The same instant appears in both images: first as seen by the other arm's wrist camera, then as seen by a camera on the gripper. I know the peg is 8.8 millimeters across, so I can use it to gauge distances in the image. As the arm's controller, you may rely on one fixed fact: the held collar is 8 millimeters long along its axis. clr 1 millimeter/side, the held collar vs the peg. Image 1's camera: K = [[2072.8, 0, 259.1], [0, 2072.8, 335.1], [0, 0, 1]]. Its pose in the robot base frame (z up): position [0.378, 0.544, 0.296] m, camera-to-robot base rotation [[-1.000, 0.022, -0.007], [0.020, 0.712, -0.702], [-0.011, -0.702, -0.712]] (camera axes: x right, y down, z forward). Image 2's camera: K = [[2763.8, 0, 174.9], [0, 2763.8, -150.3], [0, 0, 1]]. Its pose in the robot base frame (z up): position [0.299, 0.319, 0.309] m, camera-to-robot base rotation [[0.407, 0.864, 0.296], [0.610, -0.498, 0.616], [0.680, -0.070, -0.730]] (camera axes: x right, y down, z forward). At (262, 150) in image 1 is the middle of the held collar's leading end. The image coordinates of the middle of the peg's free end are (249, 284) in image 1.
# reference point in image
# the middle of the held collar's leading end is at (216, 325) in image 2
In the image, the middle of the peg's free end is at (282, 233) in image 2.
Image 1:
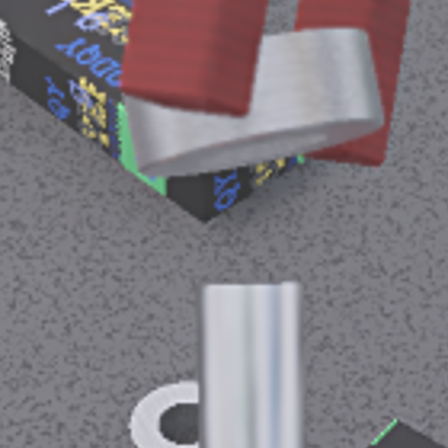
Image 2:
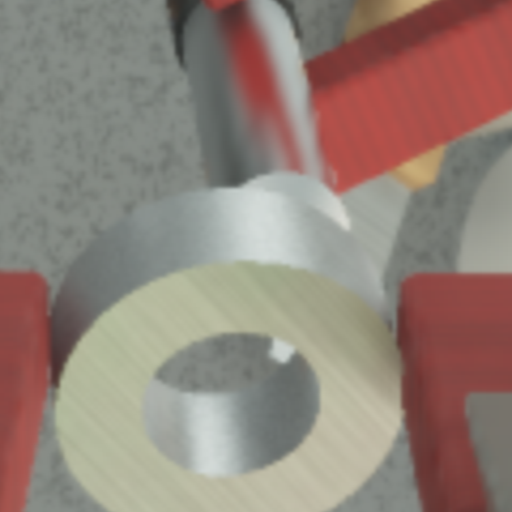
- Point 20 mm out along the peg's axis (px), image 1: (243, 38)
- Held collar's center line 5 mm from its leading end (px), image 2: (226, 376)
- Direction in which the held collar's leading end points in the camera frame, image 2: [-0.10, -0.46, 0.88]
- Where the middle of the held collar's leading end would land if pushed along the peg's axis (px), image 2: (203, 247)
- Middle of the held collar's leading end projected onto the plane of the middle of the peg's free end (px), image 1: (265, 284)
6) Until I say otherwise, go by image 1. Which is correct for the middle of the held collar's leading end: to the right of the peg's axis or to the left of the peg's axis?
Right
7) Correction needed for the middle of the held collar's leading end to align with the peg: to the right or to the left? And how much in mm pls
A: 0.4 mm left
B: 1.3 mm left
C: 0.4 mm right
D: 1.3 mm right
B
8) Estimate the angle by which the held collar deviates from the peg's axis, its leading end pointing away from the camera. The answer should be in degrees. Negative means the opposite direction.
-2.1
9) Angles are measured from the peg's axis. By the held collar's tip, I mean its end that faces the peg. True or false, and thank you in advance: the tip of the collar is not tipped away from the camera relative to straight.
True
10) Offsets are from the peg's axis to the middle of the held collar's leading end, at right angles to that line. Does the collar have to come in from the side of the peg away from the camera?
Yes
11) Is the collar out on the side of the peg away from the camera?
Yes
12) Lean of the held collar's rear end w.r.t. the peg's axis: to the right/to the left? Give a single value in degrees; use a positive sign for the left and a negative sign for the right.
+10.3
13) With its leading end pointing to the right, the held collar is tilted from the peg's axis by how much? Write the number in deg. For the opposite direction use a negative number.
+10.3
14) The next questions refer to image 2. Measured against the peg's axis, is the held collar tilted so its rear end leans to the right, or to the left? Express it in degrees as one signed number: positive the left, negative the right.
-0.3
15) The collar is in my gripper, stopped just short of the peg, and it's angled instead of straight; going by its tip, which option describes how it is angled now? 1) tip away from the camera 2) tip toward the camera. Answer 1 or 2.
2
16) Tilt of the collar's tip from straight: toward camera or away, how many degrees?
Toward, 10.5°
